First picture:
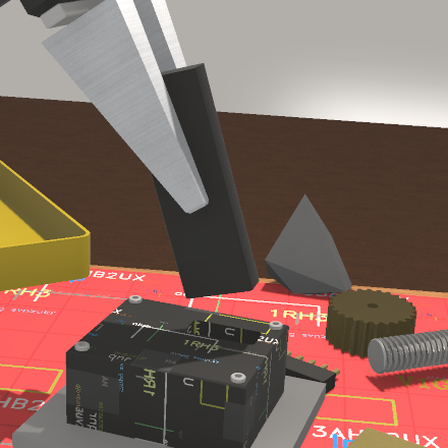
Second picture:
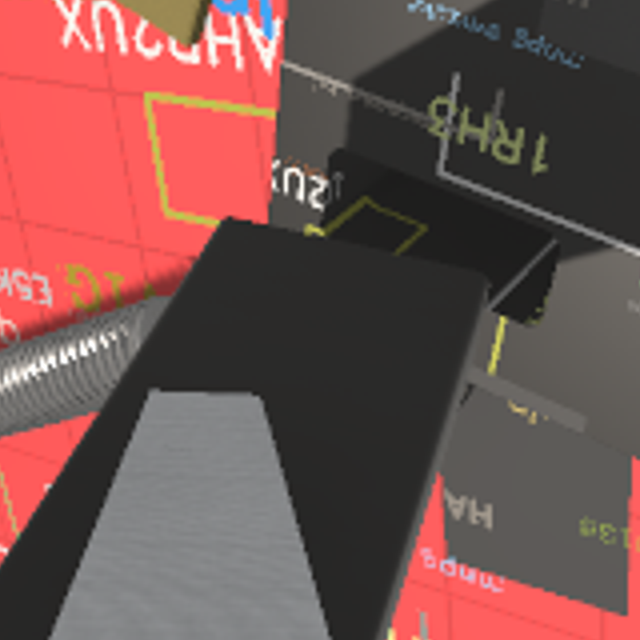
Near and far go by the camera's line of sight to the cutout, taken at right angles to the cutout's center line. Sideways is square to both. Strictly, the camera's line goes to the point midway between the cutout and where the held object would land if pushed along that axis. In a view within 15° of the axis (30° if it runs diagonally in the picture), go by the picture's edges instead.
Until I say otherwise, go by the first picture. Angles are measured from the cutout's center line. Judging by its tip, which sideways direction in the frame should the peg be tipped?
Left
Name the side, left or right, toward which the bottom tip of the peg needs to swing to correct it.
left
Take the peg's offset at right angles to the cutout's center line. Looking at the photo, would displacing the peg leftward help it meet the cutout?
No
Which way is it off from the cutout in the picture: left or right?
Left
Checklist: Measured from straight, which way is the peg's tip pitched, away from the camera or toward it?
The tip is pitched 3° toward the camera.
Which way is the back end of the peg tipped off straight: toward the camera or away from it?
The back end is tipped away from the camera.
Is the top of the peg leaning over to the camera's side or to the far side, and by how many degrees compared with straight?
To the far side, 3 degrees.
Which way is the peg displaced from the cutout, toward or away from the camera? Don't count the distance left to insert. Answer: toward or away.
toward
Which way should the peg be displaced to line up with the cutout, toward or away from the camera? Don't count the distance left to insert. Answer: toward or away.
away
